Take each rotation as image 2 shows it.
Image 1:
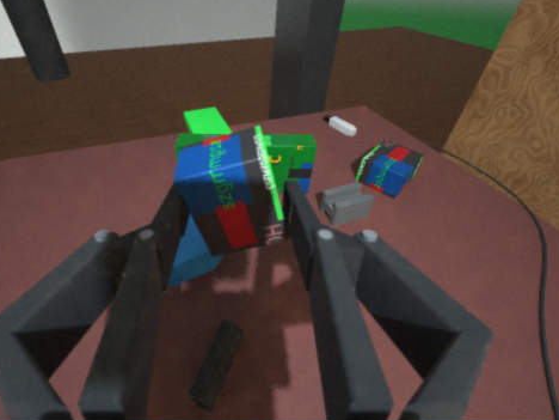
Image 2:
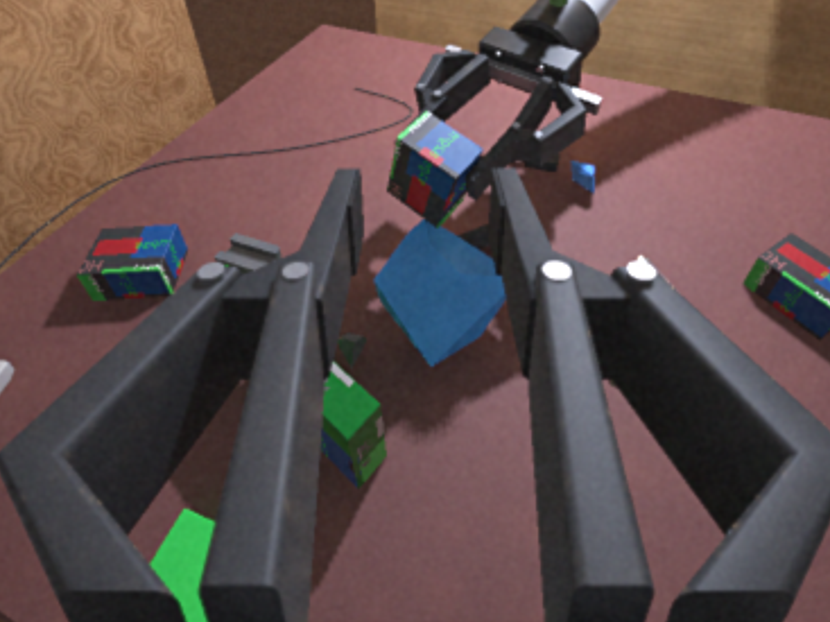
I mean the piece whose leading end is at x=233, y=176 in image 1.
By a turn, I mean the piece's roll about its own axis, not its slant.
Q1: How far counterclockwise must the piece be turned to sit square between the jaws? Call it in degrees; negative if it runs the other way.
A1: 15

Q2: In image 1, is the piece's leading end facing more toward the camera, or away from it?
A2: away

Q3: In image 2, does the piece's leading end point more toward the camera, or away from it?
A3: toward
